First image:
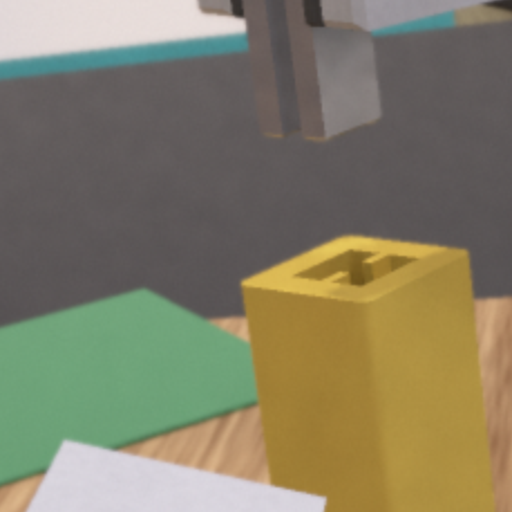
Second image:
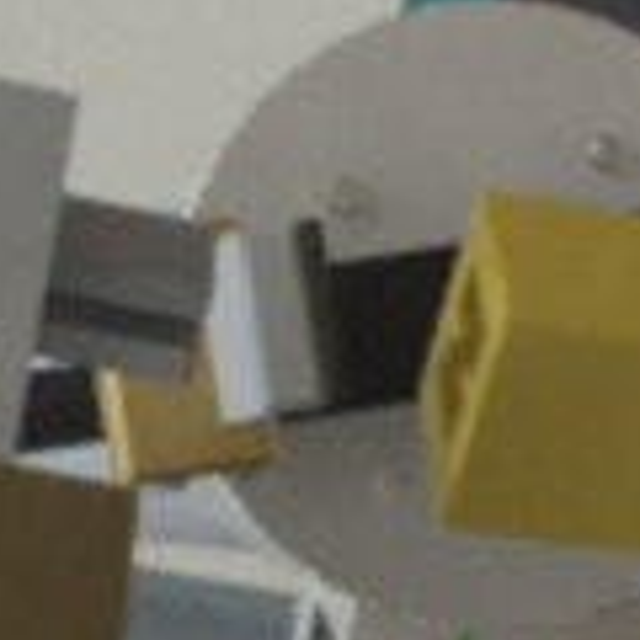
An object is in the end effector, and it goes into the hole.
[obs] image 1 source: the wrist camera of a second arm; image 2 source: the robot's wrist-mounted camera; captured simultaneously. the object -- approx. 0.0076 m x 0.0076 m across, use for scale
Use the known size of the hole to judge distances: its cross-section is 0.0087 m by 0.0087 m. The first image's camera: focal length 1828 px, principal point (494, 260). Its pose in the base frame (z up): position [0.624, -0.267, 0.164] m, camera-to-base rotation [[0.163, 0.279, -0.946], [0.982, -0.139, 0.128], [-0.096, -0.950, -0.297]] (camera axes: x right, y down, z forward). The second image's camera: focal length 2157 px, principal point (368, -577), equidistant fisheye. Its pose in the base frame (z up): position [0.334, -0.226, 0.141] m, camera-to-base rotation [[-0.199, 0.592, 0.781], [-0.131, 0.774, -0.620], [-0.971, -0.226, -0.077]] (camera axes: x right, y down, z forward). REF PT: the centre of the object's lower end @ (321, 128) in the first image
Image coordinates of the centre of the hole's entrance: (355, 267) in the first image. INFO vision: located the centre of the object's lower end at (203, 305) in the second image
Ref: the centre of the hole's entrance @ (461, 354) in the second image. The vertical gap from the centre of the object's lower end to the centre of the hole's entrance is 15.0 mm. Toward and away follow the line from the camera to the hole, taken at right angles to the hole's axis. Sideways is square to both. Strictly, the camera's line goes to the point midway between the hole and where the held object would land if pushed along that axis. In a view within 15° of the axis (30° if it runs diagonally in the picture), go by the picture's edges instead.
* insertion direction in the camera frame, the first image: [0.10, 0.95, 0.30]
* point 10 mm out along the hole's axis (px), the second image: (296, 326)
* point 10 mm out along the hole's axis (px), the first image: (342, 164)

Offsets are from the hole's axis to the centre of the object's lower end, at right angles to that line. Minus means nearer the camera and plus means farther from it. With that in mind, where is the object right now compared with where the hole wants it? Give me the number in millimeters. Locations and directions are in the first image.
-6.3 mm

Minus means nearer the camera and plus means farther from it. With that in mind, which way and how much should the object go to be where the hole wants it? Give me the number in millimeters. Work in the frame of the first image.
+6.3 mm
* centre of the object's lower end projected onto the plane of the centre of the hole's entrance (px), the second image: (440, 348)

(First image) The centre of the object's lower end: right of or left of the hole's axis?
left
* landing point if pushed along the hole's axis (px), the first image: (342, 289)
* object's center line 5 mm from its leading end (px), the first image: (314, 72)
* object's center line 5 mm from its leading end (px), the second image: (123, 289)

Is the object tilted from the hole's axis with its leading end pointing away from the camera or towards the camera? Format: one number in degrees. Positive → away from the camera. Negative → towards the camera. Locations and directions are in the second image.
0
